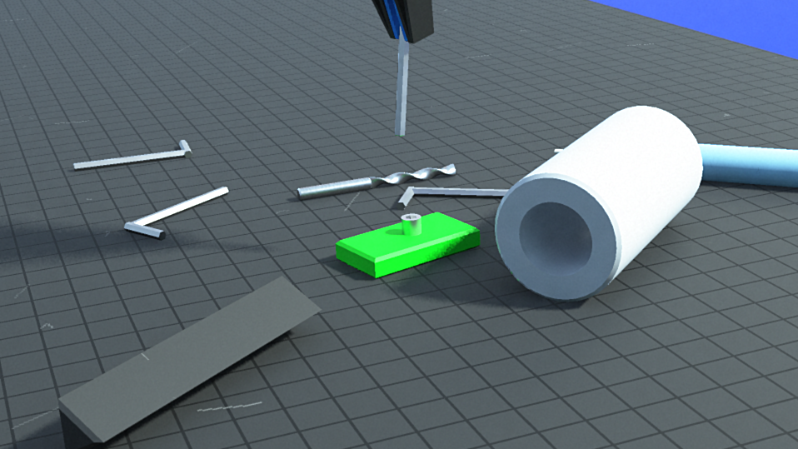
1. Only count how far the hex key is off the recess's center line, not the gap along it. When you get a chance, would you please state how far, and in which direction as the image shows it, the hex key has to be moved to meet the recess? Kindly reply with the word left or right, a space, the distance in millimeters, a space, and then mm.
right 2.0 mm

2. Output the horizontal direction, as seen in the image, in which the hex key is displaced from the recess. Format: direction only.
left

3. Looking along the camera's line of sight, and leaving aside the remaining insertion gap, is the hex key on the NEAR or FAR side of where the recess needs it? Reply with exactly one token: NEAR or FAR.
NEAR

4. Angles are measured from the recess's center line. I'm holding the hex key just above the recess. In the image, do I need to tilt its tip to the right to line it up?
Yes

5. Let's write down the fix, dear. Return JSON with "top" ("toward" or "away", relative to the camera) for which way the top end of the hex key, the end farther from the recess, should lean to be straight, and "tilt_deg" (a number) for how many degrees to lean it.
{"top": "toward", "tilt_deg": 4}
